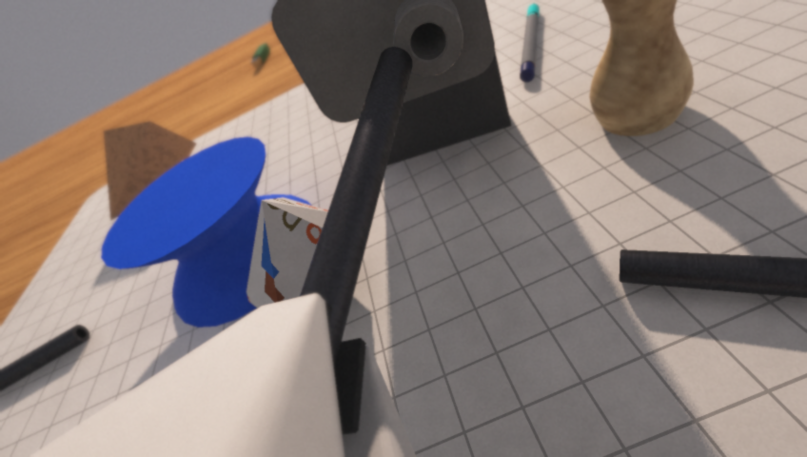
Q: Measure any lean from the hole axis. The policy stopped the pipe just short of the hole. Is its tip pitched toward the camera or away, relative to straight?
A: Its tip is pitched toward the camera.
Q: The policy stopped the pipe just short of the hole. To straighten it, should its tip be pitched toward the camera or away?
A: Its tip should be pitched away from the camera.
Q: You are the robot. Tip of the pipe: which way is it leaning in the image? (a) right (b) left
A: a
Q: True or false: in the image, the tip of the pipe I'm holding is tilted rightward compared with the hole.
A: True
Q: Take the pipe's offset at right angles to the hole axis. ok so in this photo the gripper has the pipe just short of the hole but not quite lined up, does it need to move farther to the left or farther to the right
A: farther to the right
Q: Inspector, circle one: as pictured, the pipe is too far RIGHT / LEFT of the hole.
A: Left
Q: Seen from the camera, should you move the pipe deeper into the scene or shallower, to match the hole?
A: Shallower
